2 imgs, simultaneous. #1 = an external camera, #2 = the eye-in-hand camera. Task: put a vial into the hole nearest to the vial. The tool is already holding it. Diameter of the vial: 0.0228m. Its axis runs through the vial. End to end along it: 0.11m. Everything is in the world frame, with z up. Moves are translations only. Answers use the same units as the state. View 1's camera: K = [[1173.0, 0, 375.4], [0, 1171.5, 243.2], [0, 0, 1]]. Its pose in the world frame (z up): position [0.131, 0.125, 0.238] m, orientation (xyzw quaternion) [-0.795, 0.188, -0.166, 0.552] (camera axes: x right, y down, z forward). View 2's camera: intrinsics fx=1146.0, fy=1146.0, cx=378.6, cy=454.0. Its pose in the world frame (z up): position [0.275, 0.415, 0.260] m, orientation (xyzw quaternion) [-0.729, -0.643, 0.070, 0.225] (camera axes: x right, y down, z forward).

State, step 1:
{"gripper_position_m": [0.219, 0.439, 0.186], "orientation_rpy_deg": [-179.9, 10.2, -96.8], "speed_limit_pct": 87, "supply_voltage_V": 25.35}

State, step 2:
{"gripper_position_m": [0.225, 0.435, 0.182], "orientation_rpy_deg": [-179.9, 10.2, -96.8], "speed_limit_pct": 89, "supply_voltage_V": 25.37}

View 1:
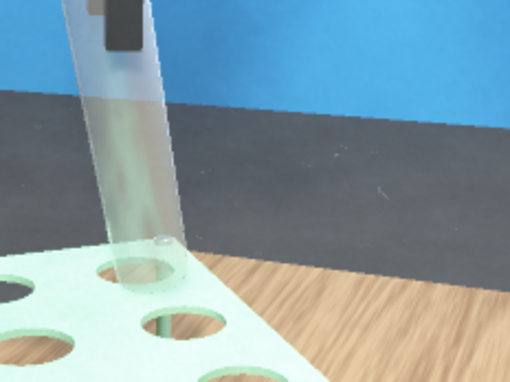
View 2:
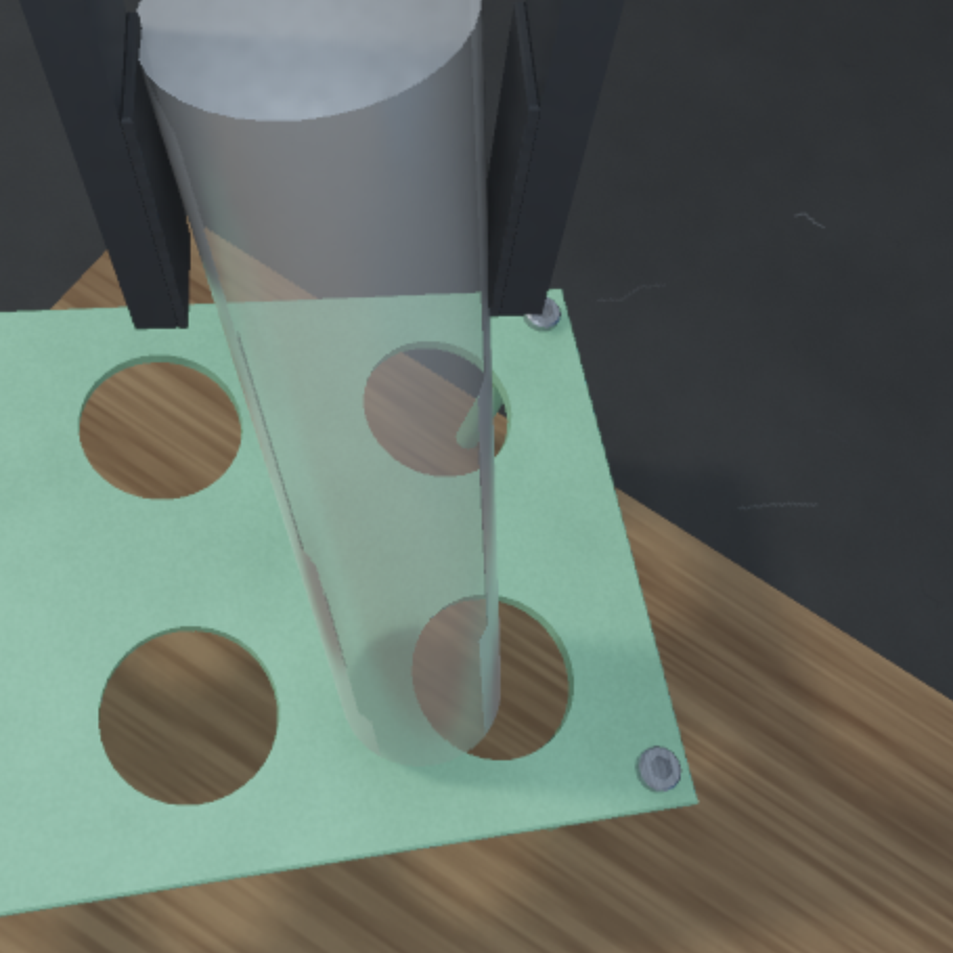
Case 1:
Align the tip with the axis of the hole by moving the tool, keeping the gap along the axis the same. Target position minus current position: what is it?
[-0.002, 0.012, 0.000]

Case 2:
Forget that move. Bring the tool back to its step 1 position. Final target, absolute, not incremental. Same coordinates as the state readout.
[0.219, 0.439, 0.186]
